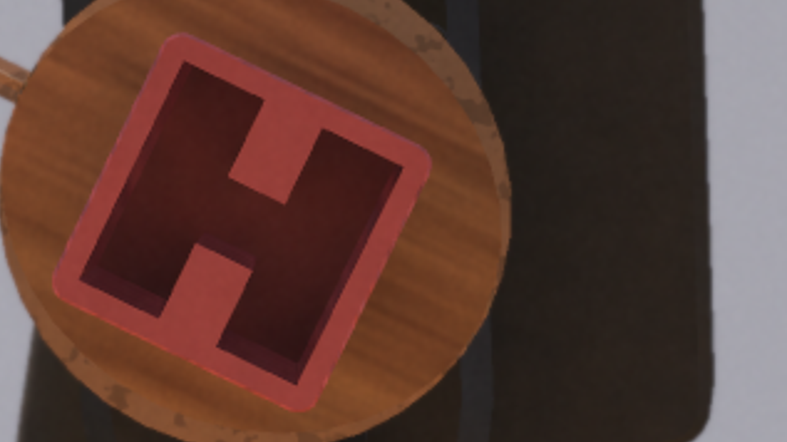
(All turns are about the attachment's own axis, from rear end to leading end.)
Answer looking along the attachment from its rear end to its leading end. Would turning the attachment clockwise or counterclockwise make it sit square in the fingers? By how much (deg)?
Clockwise, 28 deg
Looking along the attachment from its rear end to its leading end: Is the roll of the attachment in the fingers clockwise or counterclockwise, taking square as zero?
Counterclockwise
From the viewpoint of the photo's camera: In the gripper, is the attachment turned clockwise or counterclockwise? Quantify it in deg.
Clockwise, 28 deg
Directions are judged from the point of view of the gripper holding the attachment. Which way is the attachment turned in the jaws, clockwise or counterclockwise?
Counterclockwise
